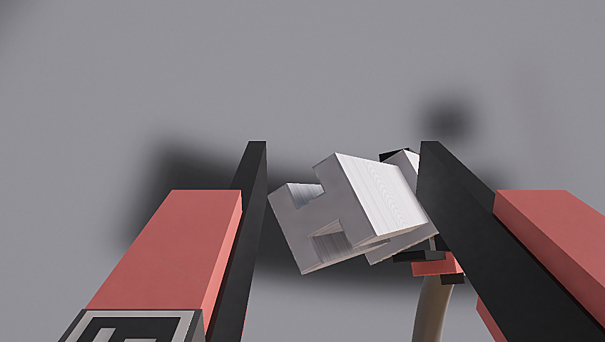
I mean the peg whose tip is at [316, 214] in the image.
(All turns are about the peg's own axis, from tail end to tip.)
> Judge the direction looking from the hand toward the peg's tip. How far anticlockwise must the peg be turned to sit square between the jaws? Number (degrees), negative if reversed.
19
